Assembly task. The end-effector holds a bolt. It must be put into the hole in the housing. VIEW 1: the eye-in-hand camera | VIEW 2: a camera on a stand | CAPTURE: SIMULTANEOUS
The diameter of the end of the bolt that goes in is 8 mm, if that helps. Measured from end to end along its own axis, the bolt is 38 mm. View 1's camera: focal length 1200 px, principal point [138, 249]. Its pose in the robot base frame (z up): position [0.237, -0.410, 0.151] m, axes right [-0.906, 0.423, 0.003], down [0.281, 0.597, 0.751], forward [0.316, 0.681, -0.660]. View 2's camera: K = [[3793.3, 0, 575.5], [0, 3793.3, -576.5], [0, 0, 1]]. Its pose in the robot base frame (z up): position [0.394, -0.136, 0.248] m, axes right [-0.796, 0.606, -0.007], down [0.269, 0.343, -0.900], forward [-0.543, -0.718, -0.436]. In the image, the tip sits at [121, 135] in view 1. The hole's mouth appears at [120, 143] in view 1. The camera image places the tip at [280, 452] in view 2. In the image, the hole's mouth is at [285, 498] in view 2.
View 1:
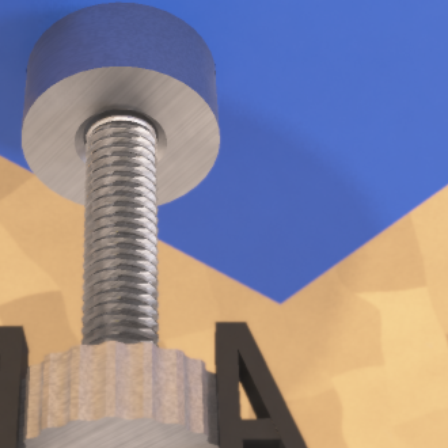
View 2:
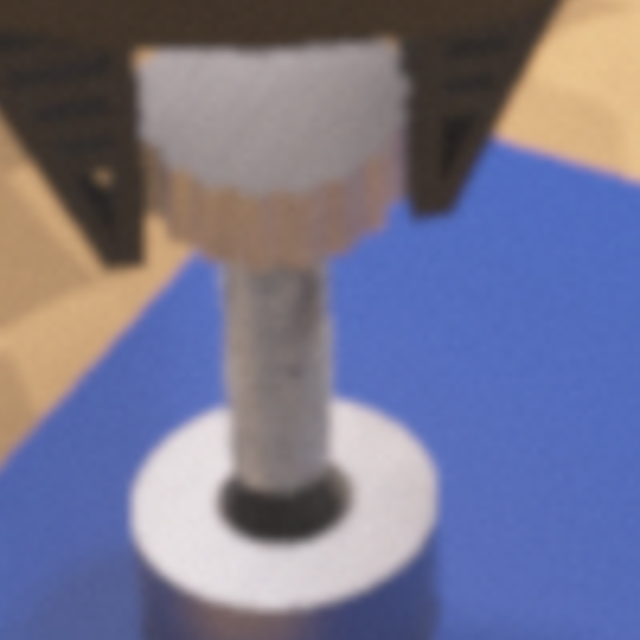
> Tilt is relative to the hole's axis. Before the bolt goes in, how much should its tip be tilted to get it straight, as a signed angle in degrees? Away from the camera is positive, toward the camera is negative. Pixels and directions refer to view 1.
+10°
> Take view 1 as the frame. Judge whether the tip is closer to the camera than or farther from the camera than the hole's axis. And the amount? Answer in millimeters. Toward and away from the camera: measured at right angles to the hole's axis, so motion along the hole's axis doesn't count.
3 mm closer
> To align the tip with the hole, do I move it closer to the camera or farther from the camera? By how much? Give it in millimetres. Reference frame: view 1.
3 mm farther
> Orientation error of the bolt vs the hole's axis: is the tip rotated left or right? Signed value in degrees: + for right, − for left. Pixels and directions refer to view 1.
0
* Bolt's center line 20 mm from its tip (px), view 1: [120, 292]
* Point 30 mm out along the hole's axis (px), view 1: [118, 355]
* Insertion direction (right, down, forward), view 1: [0.00, -0.75, 0.66]
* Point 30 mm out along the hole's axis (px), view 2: [268, 171]
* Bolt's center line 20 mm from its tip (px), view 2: [276, 270]
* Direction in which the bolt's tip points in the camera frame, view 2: [-0.03, 0.81, 0.58]
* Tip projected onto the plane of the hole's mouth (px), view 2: [281, 471]
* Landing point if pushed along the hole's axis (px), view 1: [121, 124]
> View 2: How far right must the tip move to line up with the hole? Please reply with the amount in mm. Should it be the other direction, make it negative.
0
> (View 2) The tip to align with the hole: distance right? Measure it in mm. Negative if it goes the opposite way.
0
